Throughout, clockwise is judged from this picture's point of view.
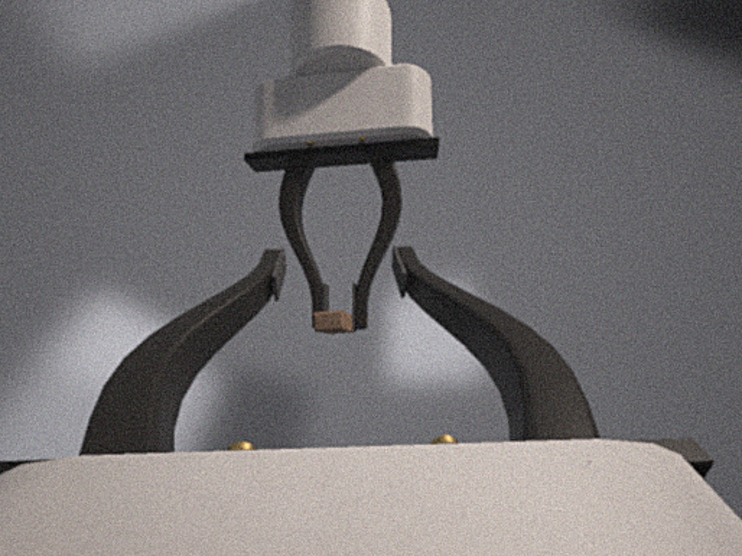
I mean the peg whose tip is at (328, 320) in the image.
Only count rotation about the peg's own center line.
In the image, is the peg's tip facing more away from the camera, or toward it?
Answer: toward

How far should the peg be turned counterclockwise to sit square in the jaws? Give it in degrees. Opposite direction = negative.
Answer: -4.1
